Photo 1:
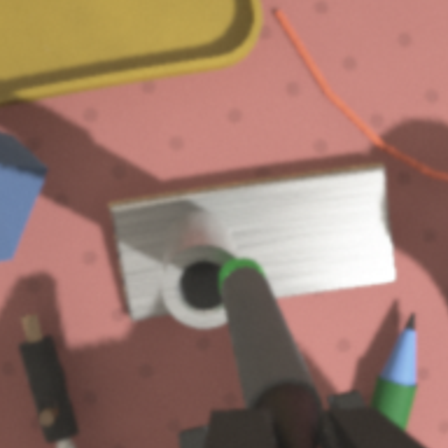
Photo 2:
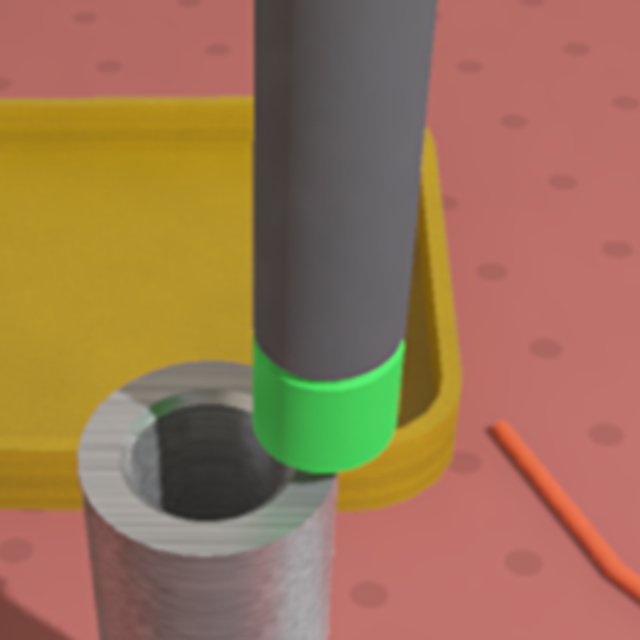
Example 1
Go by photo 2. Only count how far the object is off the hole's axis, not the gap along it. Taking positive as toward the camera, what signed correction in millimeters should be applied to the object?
+1.0 mm
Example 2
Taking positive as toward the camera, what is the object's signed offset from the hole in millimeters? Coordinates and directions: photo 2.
-1.0 mm
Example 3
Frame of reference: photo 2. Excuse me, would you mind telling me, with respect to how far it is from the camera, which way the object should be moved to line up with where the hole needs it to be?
Nearer the camera
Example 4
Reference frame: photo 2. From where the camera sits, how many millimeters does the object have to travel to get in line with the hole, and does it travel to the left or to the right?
9.2 mm, to the left
